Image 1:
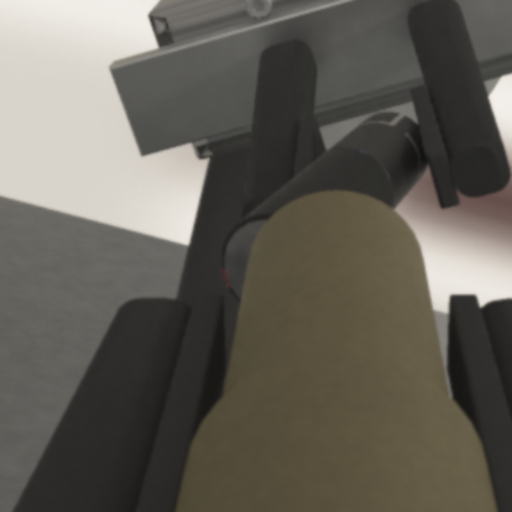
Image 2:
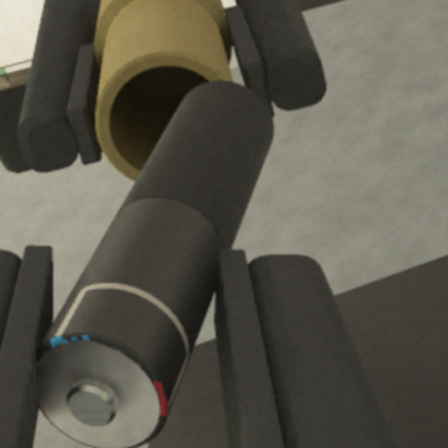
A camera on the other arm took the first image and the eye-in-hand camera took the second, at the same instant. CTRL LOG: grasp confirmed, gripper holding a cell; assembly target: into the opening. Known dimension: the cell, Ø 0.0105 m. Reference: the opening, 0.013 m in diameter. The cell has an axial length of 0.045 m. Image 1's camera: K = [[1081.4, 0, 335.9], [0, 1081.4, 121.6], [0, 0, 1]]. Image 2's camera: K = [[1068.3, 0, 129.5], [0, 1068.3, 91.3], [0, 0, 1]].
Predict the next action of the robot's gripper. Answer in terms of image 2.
Swing the cell's rear end 17° to the right and 6° nearer to the camera, pivoting on its tip. Move the cell 6.1 mm to the left. Then slide it straight in.
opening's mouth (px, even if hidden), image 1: (336, 271)
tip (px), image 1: (271, 268)
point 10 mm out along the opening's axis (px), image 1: (336, 228)
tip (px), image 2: (225, 123)
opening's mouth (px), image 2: (168, 122)
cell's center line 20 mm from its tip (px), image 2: (179, 221)
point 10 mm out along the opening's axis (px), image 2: (170, 155)
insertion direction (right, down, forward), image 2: [0.01, -0.30, 0.95]
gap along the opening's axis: 2.5 mm
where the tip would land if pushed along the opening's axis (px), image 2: (224, 116)
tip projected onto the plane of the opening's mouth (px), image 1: (269, 280)
